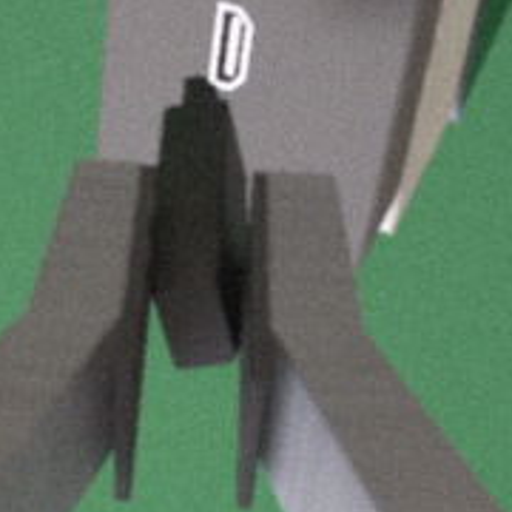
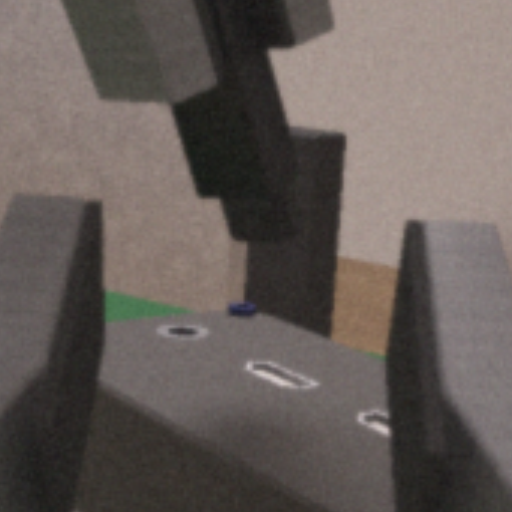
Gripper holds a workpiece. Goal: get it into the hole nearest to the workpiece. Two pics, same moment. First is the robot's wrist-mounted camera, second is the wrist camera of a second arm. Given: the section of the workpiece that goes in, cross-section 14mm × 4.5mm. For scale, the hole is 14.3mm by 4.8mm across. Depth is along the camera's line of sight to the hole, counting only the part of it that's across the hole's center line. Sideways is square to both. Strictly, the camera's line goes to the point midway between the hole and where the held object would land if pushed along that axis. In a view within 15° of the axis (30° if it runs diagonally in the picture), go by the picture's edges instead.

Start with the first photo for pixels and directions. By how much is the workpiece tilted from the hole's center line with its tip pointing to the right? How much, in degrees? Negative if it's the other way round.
-19

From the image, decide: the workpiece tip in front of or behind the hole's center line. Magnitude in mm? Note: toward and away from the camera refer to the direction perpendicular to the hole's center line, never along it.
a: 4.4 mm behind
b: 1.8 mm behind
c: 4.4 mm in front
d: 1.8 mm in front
c

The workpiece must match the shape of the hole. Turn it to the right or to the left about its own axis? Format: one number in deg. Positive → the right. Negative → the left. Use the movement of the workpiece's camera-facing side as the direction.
+18
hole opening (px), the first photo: (231, 48)
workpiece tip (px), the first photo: (208, 112)
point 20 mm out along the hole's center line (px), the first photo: (185, 96)
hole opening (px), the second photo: (277, 374)
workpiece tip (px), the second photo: (264, 236)
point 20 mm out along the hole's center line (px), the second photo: (285, 263)
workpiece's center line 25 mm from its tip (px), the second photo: (223, 97)
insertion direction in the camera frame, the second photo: [-0.05, 0.98, 0.19]
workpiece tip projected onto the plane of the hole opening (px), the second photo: (254, 381)
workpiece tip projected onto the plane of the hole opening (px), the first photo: (264, 49)
